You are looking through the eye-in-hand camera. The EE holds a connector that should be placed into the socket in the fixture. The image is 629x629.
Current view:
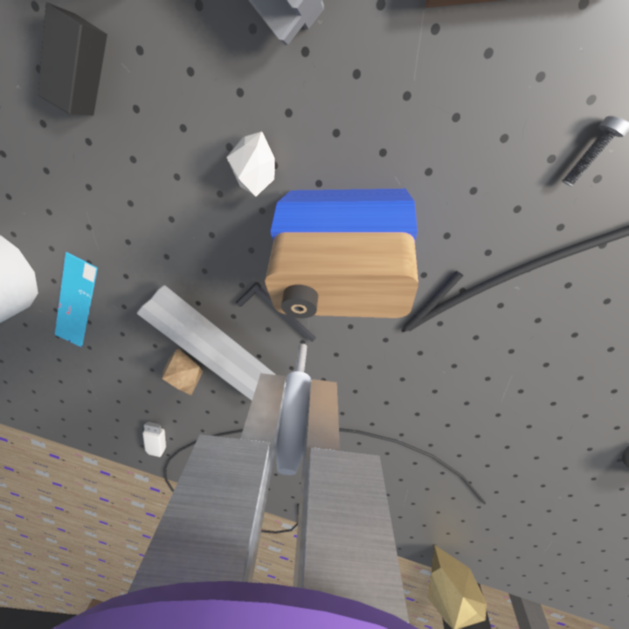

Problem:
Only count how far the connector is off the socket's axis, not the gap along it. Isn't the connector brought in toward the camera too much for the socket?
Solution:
No
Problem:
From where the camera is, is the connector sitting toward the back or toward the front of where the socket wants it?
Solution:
back
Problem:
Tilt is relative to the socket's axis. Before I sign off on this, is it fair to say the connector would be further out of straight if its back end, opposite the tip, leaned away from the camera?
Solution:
No
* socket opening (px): [298, 308]
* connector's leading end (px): [302, 345]
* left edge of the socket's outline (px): [293, 308]
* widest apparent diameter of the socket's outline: 10 px
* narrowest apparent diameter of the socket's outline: 5 px
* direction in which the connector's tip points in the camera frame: [0.08, -0.74, 0.67]
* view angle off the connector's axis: 53°
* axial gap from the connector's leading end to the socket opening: 7.2 mm
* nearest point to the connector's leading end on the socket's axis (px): [296, 323]
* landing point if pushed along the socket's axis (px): [304, 332]
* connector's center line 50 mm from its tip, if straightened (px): [288, 458]
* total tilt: 11°
